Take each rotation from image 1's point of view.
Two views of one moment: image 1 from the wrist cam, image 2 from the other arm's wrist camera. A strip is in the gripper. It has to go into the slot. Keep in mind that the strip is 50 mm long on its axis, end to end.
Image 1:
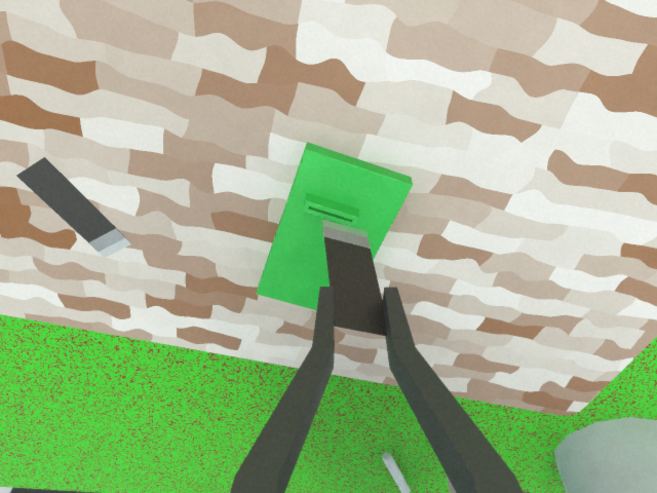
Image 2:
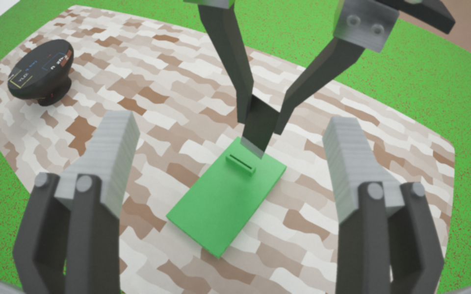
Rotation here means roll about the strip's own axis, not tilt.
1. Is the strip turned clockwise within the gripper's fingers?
Yes
